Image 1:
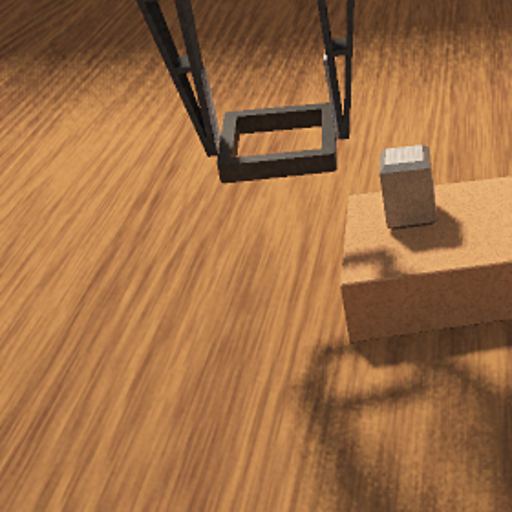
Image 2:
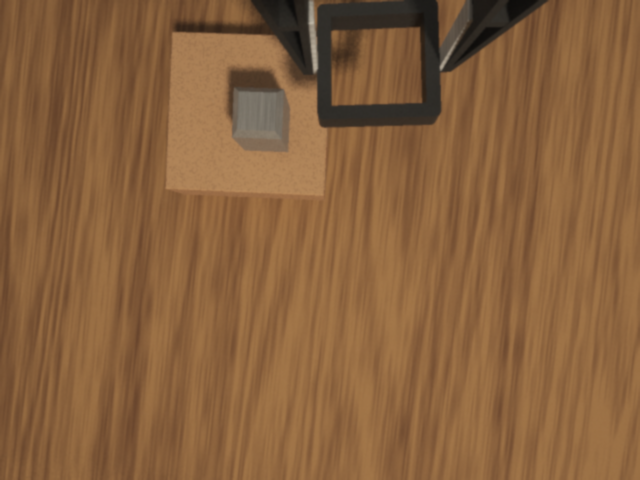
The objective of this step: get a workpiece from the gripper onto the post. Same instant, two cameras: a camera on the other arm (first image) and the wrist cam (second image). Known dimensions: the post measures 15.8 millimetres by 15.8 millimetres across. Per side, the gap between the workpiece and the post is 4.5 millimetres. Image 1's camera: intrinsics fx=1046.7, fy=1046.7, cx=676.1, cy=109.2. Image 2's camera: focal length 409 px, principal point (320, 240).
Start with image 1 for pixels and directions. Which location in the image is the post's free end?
(404, 154)

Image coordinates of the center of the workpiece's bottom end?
(281, 150)

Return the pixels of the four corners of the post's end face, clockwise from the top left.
(385, 149), (422, 144), (423, 160), (385, 164)

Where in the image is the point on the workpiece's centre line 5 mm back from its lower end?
(279, 136)

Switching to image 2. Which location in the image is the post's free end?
(256, 111)

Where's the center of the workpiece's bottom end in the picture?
(376, 70)

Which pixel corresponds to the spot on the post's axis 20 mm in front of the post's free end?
(242, 87)

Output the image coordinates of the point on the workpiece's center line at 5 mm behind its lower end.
(377, 61)

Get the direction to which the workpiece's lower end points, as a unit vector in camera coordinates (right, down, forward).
[0.06, 0.09, 0.99]

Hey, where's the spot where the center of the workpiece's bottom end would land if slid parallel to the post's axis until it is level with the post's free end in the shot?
(372, 84)

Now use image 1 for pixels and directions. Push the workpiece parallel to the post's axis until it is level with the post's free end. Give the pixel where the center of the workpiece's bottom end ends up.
(286, 180)

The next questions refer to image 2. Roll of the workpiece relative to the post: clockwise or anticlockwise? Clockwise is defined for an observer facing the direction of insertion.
Anticlockwise

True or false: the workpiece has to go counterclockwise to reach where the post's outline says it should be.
False.

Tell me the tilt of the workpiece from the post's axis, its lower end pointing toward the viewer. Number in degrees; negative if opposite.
6

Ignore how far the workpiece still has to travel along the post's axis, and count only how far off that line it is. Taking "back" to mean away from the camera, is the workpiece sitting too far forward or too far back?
too far back

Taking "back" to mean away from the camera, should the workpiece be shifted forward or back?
forward

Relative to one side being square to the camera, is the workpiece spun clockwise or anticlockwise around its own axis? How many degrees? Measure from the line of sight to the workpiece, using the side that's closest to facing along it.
9° anticlockwise

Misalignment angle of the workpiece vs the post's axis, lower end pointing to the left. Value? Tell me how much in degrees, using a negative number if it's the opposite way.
-1
